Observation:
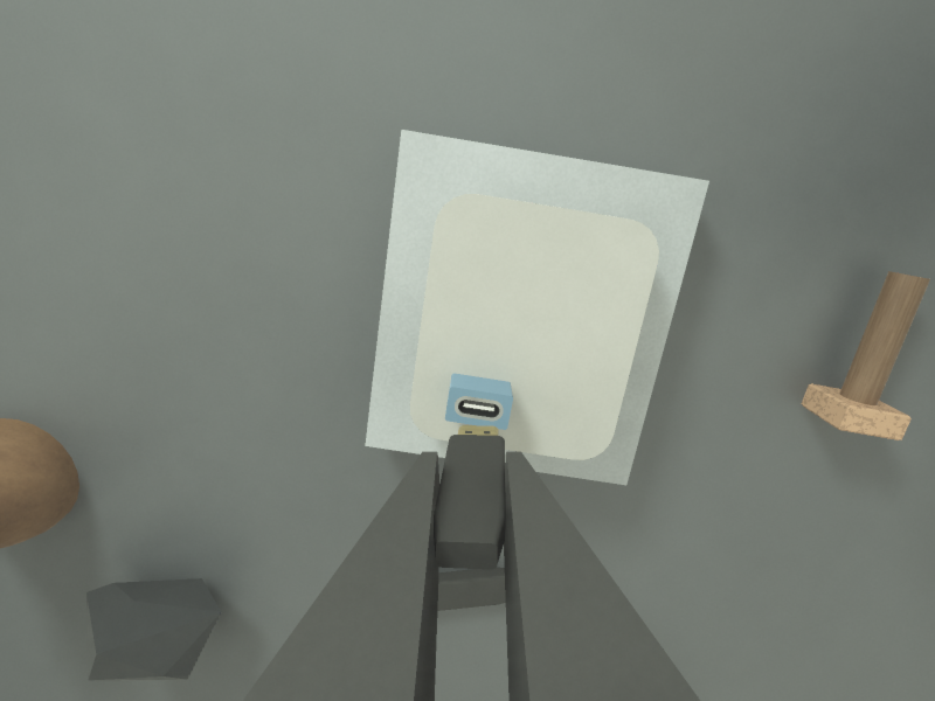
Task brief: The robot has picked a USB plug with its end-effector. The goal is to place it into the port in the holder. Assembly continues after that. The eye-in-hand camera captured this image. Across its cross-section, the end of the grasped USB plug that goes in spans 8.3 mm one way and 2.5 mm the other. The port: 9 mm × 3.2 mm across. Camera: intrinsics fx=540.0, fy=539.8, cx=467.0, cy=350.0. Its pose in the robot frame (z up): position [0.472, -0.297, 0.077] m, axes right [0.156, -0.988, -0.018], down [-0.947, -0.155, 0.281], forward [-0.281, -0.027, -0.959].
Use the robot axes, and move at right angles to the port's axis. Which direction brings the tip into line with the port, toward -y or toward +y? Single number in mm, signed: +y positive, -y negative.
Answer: 0
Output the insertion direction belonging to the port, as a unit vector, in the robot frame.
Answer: [0.00, 0.00, -1.00]
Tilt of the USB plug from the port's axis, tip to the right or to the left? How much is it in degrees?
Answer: 3° right
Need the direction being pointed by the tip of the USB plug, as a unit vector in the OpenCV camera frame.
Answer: [0.06, -0.31, 0.95]
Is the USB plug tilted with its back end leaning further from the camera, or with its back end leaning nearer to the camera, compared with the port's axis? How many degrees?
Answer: 2° further
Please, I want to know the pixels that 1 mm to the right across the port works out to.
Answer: 4.6
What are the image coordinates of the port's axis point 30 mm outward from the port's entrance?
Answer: (479, 479)
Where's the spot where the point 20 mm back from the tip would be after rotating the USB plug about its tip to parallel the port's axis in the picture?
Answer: (478, 480)
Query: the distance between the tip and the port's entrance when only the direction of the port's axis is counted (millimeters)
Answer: 6
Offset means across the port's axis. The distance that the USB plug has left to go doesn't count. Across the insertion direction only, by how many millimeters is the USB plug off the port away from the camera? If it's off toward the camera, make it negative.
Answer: +2 mm
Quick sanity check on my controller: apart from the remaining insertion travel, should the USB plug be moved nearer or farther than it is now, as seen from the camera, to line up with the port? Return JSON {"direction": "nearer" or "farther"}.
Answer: {"direction": "nearer"}
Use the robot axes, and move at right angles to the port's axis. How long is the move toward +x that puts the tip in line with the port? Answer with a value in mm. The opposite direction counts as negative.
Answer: 2
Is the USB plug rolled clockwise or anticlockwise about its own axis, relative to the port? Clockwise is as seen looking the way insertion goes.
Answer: anticlockwise
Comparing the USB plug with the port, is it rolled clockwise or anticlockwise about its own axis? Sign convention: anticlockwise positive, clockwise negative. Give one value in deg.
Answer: 9
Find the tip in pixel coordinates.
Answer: (478, 430)
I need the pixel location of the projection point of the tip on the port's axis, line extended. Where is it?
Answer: (478, 419)
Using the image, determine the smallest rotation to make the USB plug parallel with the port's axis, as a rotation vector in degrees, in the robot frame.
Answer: [2, 2, 0]
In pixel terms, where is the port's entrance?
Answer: (478, 408)
